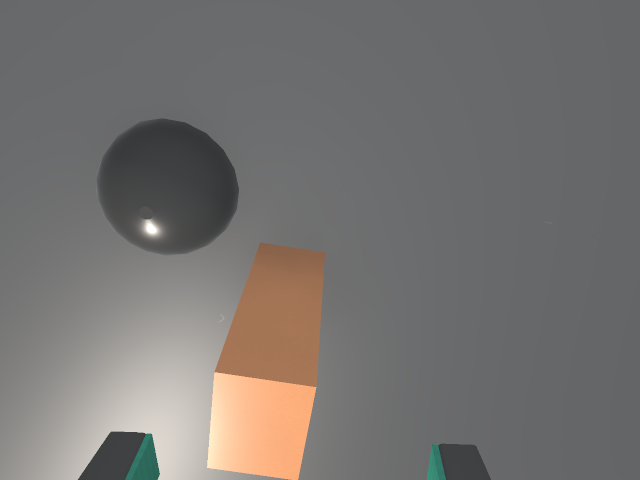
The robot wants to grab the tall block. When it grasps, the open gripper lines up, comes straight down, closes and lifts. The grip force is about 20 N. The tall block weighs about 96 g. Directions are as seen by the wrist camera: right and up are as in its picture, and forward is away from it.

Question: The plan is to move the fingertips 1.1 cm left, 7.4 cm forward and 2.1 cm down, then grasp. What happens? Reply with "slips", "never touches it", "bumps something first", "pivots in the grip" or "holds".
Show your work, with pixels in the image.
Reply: Open fingertips: (190, 424) and (360, 430)
Their height above the table: 5.0 cm
Way in: clear.
Between the pads: nothing. They close 0.9 cm to the side of it.
Answer: never touches it
